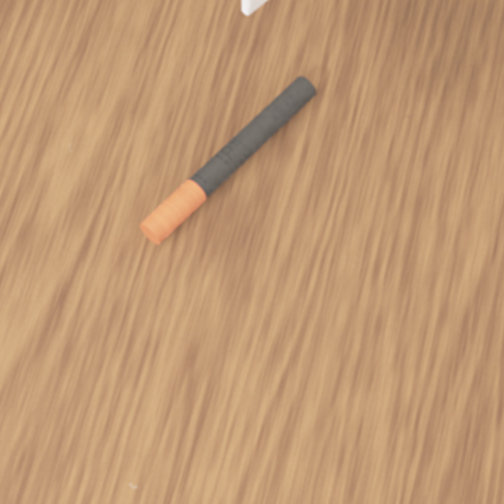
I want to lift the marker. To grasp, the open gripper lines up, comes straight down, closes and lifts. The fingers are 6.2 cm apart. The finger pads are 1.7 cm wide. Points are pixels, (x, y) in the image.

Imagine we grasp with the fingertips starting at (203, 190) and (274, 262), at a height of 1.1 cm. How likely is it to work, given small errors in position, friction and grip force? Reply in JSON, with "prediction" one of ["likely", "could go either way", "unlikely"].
{"prediction": "unlikely"}
